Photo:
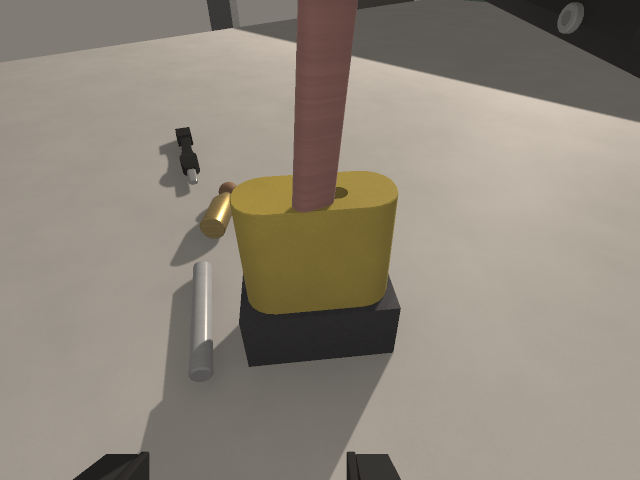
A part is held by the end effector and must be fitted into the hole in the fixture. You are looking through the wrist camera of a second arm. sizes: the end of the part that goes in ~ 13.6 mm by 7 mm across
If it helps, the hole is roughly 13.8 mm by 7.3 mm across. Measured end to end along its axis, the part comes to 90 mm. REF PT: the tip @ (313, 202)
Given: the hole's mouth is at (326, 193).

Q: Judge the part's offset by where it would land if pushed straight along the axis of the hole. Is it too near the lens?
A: Yes

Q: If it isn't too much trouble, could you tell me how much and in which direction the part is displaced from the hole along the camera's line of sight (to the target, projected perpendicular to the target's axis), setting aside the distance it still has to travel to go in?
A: 6 mm toward the camera

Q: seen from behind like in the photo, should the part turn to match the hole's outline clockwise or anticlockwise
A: clockwise

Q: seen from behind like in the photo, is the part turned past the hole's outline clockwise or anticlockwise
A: anticlockwise

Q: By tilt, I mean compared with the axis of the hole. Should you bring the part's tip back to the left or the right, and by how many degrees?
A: The right, 5°

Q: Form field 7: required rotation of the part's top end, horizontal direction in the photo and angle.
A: Left, 5°

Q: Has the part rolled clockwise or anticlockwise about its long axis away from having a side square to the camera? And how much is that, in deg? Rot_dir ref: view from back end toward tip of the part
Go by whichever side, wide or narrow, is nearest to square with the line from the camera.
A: 33° anticlockwise

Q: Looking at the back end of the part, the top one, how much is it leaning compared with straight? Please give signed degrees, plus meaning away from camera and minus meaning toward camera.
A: -4°

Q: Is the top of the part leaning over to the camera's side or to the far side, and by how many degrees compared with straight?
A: To the camera's side, 4 degrees.
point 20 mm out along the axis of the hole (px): (325, 132)
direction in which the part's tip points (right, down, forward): [-0.07, 0.74, 0.67]

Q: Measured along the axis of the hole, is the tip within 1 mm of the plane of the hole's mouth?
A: yes
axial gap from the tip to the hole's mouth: 1 mm
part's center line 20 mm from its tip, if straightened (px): (311, 139)
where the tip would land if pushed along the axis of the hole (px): (313, 204)
